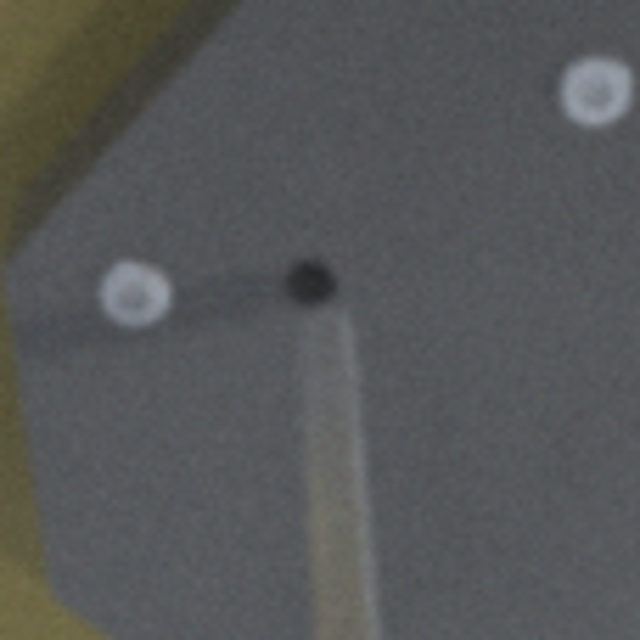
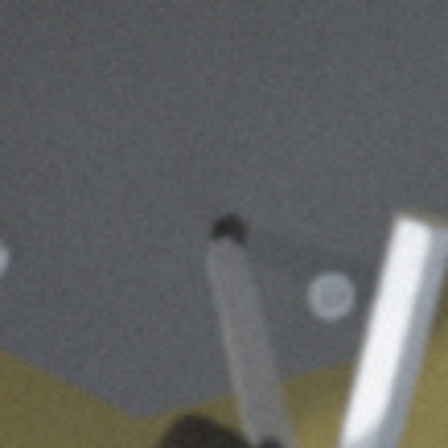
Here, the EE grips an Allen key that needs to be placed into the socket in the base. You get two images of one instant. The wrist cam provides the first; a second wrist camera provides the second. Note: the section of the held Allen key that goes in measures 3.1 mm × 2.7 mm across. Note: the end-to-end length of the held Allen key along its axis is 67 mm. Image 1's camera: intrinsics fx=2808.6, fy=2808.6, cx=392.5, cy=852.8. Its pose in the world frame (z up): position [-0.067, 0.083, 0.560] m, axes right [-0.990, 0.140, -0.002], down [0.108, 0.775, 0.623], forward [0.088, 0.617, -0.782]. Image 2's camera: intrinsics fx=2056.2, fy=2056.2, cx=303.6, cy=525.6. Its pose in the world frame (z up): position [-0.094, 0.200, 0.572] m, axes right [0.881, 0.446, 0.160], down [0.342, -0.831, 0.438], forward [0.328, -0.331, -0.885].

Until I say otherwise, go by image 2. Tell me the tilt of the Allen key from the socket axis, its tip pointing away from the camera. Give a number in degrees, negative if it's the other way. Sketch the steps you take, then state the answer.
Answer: If it were straight, the Allen key would be seen about 20° from end-on
It's seen about 18° from end-on
Its rear end leans 20 - 18 = 2° nearer to the camera, so its tip points further from the camera
Answer: 2
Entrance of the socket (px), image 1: (309, 284)
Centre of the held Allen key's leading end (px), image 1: (325, 326)
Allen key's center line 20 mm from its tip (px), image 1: (337, 503)
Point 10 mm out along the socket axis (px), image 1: (304, 366)
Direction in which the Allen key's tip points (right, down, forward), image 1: [-0.05, -0.61, 0.79]
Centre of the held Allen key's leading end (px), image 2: (225, 254)
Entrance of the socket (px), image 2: (229, 233)
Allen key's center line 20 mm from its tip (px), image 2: (245, 338)
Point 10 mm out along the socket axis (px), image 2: (245, 272)
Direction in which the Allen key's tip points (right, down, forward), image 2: [-0.11, -0.42, 0.90]
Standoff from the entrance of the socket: 6.2 mm
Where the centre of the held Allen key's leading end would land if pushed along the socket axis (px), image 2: (215, 231)
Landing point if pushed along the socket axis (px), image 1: (327, 277)

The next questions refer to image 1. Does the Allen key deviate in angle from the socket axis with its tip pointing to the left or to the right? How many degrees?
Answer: Left, 3°

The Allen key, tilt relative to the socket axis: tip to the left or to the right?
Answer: Left
